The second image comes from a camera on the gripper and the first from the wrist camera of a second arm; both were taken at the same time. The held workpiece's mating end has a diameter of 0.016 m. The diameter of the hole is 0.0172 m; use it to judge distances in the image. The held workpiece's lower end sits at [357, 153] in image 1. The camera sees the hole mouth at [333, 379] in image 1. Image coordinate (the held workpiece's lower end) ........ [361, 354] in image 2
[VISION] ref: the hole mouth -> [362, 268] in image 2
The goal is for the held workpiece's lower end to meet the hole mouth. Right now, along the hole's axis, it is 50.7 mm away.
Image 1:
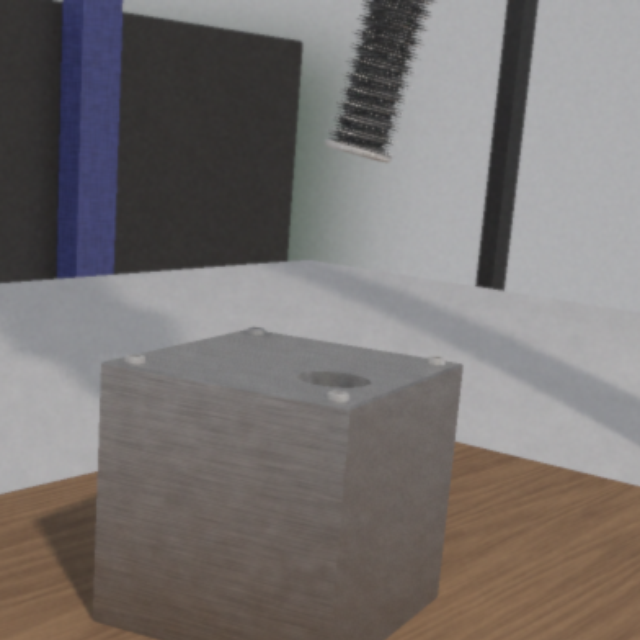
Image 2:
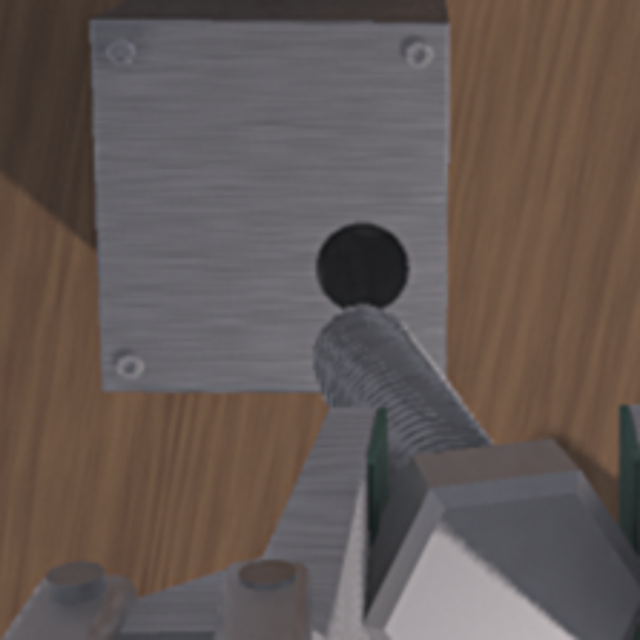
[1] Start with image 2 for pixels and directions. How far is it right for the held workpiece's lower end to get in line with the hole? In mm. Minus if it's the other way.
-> -1.5
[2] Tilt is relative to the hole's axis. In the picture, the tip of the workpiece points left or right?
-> left
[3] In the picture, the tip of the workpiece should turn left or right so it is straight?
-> right
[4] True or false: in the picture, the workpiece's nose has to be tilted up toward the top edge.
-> True
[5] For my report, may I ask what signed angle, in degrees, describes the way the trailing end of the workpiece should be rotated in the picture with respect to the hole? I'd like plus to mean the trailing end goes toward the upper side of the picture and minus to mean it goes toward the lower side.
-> -3°
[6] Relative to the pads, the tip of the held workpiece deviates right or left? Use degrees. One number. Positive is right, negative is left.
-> -13
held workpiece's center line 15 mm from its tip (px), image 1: [376, 84]
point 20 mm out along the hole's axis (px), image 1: [340, 292]
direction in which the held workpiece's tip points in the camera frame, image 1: [-0.26, 0.92, 0.29]
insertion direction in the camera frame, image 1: [-0.08, 0.96, 0.27]
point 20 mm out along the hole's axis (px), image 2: [358, 297]
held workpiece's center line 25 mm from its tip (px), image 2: [387, 397]
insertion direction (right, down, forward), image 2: [-0.03, -0.19, 0.98]
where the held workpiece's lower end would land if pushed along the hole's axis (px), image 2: [371, 272]
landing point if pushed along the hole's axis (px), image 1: [338, 380]
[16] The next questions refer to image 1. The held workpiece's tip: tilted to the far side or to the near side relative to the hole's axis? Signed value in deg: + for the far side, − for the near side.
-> 1
